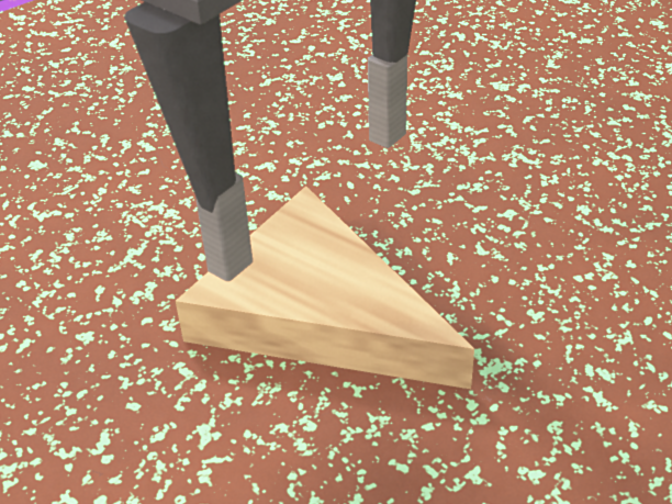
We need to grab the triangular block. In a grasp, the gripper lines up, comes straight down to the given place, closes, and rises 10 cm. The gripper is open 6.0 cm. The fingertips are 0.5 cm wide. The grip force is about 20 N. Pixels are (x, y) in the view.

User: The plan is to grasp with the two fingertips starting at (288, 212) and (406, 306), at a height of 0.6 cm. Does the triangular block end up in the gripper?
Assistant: No.
